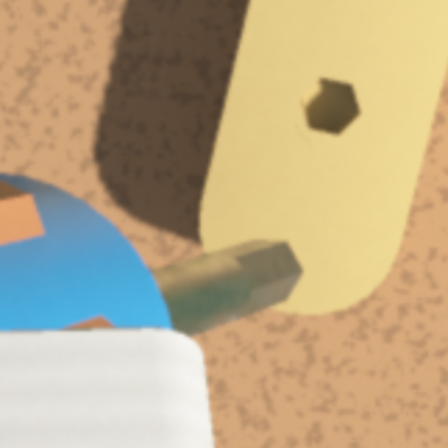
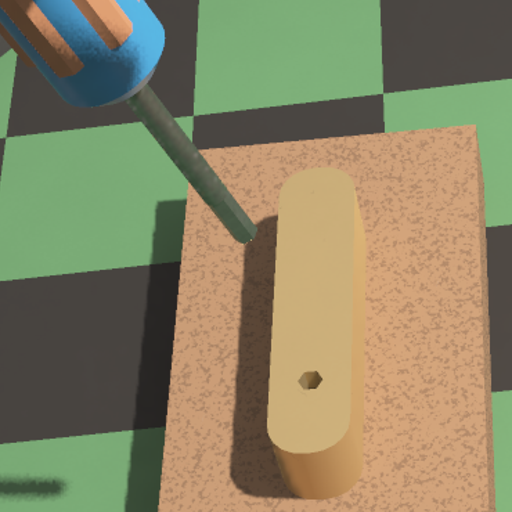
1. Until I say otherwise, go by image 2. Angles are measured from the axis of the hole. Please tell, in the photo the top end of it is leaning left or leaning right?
left
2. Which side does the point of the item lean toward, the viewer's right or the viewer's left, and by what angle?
The viewer's right, 16°
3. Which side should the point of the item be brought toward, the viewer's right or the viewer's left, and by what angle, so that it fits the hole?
The viewer's left, 16°
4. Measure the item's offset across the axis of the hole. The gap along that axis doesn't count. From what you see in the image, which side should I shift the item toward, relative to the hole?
The right
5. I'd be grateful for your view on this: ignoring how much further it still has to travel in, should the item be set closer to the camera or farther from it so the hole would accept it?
farther
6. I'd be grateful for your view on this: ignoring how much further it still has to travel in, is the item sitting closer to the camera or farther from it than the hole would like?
closer
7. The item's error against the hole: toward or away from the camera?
Toward
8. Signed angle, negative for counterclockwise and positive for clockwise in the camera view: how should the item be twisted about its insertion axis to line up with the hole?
14°
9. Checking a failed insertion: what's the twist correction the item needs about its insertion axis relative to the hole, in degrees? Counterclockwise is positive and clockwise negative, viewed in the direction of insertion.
-14°
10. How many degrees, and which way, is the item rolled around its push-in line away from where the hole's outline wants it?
14° counterclockwise.
